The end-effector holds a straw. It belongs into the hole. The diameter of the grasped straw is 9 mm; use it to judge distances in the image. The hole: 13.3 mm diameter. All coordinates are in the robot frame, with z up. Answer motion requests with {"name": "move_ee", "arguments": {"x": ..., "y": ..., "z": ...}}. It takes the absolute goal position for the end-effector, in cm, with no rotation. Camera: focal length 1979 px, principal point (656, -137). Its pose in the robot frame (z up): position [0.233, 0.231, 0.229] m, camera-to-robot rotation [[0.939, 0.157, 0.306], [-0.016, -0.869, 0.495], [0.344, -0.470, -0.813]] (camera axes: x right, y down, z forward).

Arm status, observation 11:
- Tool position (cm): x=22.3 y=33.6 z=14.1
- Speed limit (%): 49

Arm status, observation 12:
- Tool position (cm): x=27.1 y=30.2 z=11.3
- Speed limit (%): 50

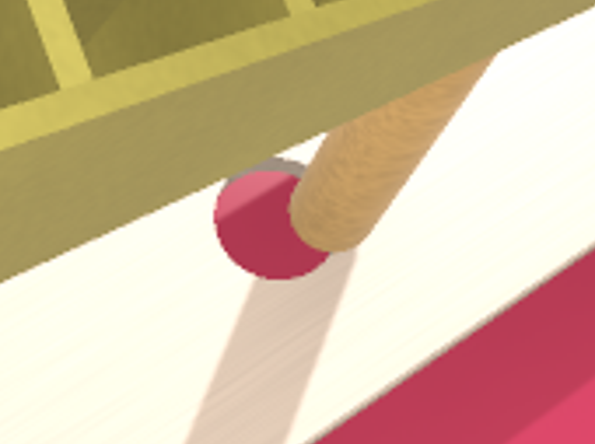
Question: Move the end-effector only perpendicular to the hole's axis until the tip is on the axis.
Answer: {"name": "move_ee", "arguments": {"x": 26.6, "y": 30.2, "z": 11.3}}
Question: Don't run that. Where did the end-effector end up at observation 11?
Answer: x=22.3 y=33.6 z=14.1
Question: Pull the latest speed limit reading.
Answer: 50%
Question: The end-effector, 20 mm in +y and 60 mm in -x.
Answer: {"name": "move_ee", "arguments": {"x": 21.1, "y": 32.2, "z": 11.3}}
